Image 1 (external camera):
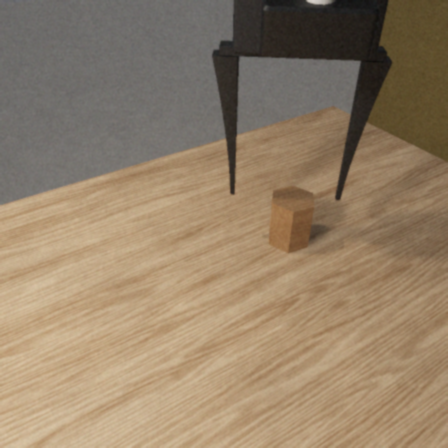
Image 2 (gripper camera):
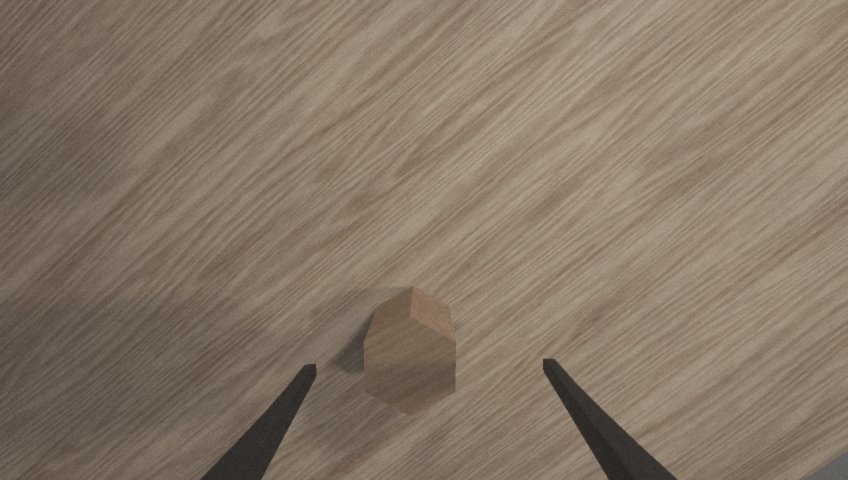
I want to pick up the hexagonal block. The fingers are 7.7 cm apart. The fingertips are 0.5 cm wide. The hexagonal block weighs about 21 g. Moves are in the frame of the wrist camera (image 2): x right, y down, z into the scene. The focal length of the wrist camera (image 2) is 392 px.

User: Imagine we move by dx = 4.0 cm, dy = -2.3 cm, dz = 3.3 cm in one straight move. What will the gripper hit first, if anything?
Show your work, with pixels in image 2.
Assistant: Path of the gripper's tip: [429, 367] to [523, 287]
Height above the table: 4.3 cm to 0.7 cm
After 2.3 cm, a finger hits the hexagonal block at [364, 353].
Answer: The hexagonal block
